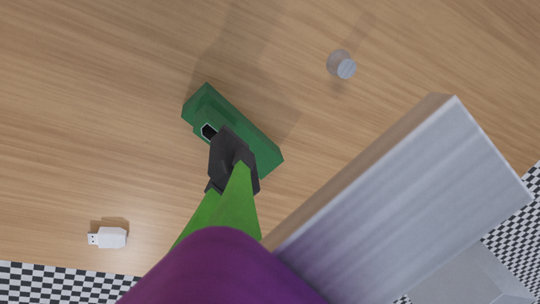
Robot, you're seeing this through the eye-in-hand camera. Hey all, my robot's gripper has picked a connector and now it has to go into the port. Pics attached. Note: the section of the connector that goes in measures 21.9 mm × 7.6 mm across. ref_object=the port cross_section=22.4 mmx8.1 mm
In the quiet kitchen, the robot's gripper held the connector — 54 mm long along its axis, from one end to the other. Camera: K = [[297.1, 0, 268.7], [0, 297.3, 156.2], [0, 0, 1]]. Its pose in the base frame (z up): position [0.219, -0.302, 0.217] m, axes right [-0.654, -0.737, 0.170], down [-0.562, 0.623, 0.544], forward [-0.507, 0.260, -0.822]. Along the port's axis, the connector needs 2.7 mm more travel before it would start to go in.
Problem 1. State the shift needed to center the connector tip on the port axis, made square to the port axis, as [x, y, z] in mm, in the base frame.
[7.0, 8.3, 0.0]

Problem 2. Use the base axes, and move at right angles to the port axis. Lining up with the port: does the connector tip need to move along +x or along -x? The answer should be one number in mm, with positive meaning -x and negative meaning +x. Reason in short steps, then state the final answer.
Move right ≈ -10.8 mm, along [-0.67, -0.75, 0.00]
Move to the far side ≈ 0.3 mm, along [-0.75, 0.67, 0.00]
x: -10.8 × -0.67 + 0.3 × -0.75 = 7.0 mm
Answer: -7.0

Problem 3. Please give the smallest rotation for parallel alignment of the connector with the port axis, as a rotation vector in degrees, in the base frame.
[1, -3, 0]

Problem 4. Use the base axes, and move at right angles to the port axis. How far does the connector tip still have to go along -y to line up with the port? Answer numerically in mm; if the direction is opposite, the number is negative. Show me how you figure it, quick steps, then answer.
Move right ≈ -10.8 mm, along [-0.67, -0.75, 0.00]
Move to the far side ≈ 0.3 mm, along [-0.75, 0.67, 0.00]
y: -10.8 × -0.75 + 0.3 × 0.67 = 8.3 mm
Answer: -8.3

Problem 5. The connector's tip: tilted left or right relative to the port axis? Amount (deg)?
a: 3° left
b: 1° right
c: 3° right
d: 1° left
c

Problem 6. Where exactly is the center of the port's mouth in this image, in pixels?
[215, 138]

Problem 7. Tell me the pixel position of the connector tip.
[232, 138]

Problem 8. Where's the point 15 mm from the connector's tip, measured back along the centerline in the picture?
[233, 150]

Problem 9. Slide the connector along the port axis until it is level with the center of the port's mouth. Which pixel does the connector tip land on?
[232, 136]

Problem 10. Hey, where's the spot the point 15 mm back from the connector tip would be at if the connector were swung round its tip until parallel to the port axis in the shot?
[234, 150]
